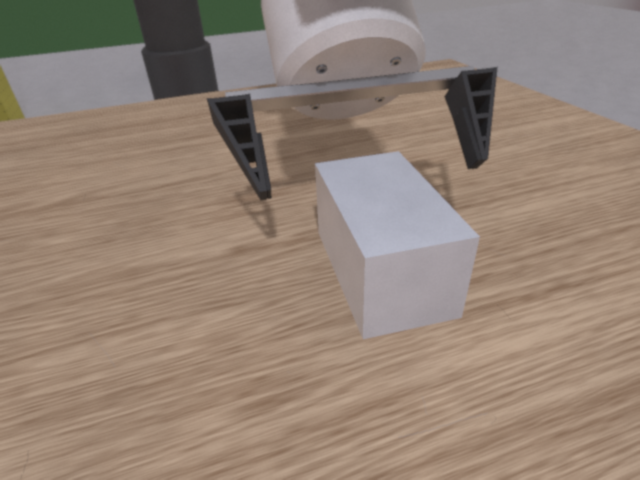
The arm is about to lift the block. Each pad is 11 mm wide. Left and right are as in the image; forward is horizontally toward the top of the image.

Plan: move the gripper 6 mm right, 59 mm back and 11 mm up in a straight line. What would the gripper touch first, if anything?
Nothing
